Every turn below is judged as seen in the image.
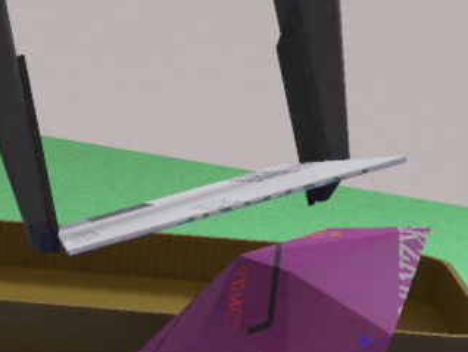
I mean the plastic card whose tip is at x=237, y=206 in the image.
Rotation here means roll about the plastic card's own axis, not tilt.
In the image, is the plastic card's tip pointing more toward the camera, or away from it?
Toward
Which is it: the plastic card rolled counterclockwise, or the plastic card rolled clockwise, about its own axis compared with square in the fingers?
Counterclockwise
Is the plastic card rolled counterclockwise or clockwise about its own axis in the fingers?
Counterclockwise
